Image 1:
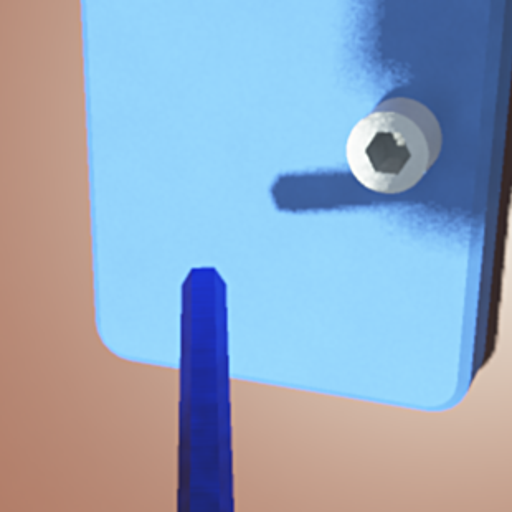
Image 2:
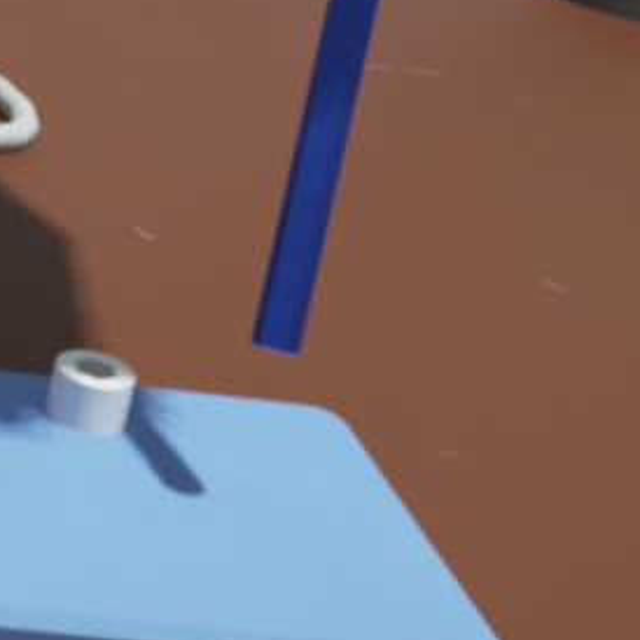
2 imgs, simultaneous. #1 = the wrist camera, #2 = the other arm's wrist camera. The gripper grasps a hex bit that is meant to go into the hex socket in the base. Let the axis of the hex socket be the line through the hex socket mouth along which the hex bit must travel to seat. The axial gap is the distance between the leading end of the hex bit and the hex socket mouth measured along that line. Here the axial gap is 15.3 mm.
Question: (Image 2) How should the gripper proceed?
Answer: Swing the hex bit's rear end 23 deg closer to the camera, pivoting on its tip. Shift the hex bit 21.4 mm left and 13.4 mm farther from the camera. Then push it straight in.
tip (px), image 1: [203, 283]
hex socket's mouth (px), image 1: [387, 153]
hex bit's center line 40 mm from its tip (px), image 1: [205, 467]
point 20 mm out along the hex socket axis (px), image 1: [343, 199]
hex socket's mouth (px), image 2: [95, 369]
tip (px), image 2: [274, 350]
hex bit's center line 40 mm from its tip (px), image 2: [344, 41]
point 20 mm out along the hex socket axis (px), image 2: [124, 237]
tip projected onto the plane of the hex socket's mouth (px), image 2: [246, 457]
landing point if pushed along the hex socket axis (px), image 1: [244, 244]

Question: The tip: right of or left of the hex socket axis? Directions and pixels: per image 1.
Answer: left
